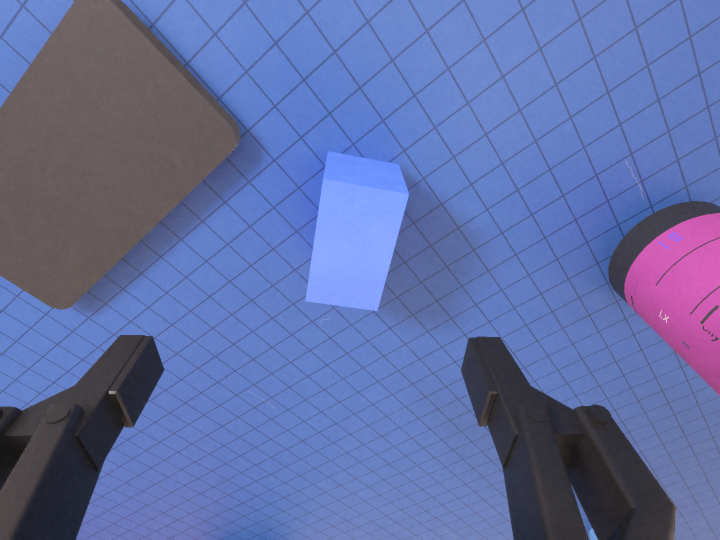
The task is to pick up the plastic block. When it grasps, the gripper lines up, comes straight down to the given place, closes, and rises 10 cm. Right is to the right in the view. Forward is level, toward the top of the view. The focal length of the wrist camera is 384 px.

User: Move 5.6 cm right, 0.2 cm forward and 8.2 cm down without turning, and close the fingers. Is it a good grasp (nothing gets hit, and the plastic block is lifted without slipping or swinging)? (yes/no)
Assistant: no

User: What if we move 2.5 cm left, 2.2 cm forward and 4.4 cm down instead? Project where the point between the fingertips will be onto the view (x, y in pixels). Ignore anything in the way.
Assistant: [252, 226]

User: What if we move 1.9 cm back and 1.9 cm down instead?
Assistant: [321, 353]

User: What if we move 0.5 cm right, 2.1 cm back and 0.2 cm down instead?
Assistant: [333, 395]

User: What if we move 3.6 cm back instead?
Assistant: [320, 428]

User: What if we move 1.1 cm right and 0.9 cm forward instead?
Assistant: [350, 329]

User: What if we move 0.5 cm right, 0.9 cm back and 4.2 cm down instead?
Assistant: [336, 296]

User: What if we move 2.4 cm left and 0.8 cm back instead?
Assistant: [239, 373]

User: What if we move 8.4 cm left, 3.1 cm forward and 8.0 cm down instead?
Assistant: [129, 170]
